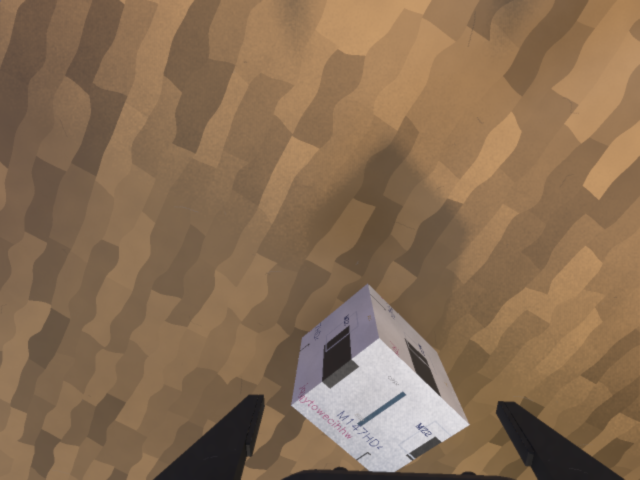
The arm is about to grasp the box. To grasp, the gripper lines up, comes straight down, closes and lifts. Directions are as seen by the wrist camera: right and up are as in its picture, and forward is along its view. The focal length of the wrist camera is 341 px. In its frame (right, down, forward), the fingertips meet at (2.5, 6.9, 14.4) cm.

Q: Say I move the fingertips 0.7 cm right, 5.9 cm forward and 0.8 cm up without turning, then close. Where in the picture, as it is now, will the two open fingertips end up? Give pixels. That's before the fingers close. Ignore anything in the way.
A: (291, 340) and (455, 343)

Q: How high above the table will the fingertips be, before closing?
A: 4.2 cm

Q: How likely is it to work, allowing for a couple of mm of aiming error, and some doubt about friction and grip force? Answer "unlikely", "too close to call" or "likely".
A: unlikely

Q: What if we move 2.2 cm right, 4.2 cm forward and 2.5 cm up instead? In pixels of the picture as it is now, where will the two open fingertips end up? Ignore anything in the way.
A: (317, 318) and (497, 321)

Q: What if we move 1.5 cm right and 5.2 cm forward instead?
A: (304, 358) and (474, 361)

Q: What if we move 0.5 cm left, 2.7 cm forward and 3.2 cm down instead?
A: (263, 438) and (458, 444)
